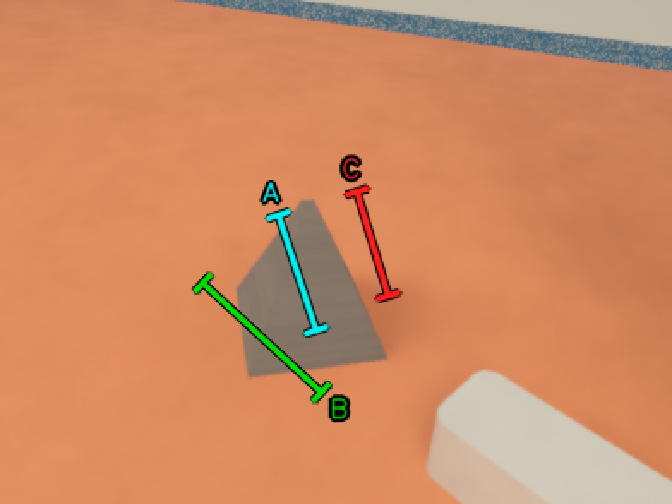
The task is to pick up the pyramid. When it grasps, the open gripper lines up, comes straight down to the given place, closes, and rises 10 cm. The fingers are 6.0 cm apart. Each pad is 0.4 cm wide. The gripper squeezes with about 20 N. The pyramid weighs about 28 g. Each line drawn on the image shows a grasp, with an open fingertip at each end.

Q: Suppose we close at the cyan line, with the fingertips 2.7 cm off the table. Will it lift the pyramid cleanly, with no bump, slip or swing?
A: Yes
